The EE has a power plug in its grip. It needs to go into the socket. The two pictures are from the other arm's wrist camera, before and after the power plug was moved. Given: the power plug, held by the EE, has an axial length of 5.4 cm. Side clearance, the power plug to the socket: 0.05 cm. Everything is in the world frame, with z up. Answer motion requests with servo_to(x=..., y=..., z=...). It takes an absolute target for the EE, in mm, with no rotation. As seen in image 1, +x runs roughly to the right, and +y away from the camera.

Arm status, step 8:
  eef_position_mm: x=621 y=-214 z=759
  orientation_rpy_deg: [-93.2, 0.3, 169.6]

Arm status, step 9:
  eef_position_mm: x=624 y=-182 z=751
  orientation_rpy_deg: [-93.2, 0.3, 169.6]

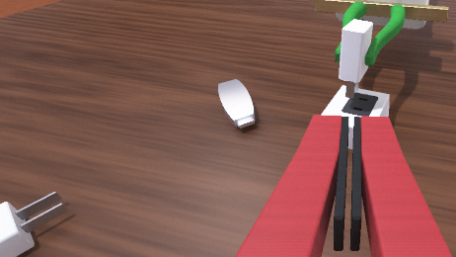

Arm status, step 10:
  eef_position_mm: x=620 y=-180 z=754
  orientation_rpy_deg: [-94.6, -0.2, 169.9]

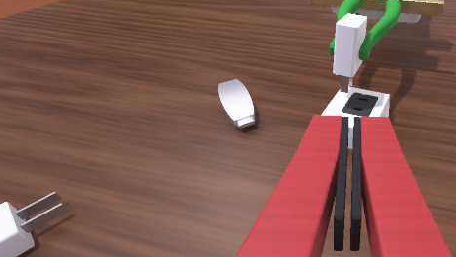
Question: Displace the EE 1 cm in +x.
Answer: servo_to(x=630, y=-180, z=754)
